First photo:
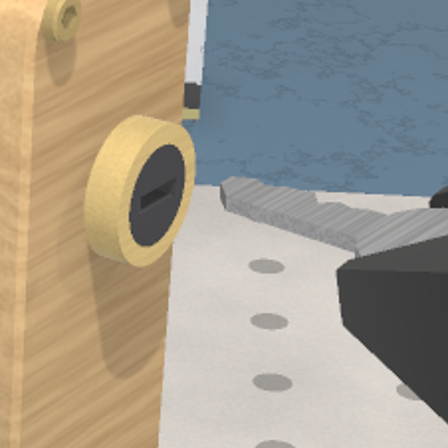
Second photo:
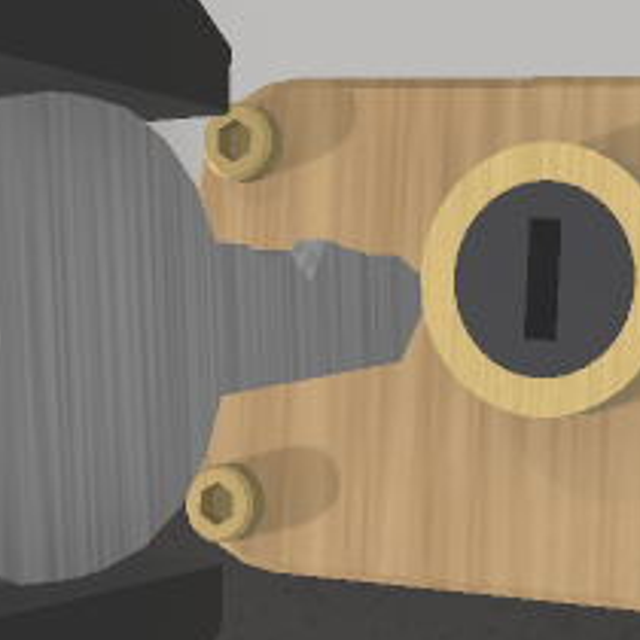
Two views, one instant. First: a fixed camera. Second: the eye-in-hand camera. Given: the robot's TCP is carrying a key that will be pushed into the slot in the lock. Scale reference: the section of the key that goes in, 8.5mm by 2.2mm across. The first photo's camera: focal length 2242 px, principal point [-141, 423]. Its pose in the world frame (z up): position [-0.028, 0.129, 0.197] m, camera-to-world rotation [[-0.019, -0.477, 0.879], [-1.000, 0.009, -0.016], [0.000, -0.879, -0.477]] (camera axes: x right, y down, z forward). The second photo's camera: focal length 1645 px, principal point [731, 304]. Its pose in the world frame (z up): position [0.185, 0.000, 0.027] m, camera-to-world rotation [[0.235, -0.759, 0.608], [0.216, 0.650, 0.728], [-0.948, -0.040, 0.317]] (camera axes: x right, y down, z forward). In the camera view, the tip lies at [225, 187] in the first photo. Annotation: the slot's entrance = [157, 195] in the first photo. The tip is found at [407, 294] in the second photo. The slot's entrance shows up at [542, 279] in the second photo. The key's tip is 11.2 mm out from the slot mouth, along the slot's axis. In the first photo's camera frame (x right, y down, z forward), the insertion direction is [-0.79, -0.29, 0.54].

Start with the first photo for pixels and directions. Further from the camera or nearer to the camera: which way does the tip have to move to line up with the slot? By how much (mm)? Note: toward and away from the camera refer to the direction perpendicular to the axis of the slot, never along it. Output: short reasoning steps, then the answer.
The first photo: tip at [225, 187], slot at [157, 195]
The second photo: tip at [407, 294], slot at [542, 279]
Let g be the gap along the axis, d the offset away from the first photo's camera, and s the offset downward in the first photo
s ≈ -3.6 mm
In the first photo it looks 8.3 mm out along the axis: 0.89 g + 0.46 d = 8.3
In the second photo it looks 1.9 mm across the axis (down is positive): -0.92 d + 0.38 s = 1.9
Solving: g = 11.2 mm, d = -3.6 mm
Final answer: 3.6 mm further
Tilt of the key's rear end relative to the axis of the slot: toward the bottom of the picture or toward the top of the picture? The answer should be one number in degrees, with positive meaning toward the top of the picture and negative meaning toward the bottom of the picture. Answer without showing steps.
-2
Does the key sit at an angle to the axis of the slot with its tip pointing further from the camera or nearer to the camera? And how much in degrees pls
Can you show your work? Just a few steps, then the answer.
If it were straight, the key would be seen about 64° from end-on
It's seen about 60° from end-on
Its rear end leans 64 - 60 = 4° nearer to the camera, so its tip points further from the camera
Final answer: 4° further
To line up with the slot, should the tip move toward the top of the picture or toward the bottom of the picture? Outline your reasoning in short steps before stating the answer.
Tip at [225, 187], slot at [157, 195]
Gap along the axis ≈ 11.2 mm
Pushed straight in, it lands at [153, 167]
Its miss has a component of 26.3 px toward the top of the picture
Scale that way ≈ 7.41 px/mm
Offset = 26.3 / 7.41 = 3.5 mm
Final answer: Down
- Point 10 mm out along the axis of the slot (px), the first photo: [221, 213]
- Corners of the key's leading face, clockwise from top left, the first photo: [220, 182], [231, 176], [230, 191], [219, 197]
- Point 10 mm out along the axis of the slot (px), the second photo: [479, 273]
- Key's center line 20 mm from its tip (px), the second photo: [226, 315]
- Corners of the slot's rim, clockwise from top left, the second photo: [529, 217], [561, 218], [556, 341], [524, 339]
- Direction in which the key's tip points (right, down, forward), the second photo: [0.32, -0.06, 0.95]
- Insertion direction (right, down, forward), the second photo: [0.32, 0.02, 0.95]
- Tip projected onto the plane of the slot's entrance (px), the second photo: [483, 299]
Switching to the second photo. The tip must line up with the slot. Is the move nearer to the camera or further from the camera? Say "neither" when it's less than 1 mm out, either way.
Nearer
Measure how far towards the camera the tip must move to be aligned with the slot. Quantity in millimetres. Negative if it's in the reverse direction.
4.6
